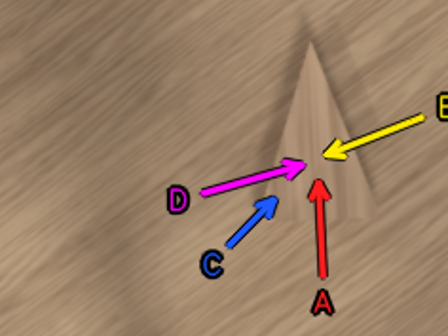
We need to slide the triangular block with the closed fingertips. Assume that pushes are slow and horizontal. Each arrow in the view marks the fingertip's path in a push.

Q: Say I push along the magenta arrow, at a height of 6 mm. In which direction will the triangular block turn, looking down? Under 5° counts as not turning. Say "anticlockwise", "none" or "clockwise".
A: anticlockwise
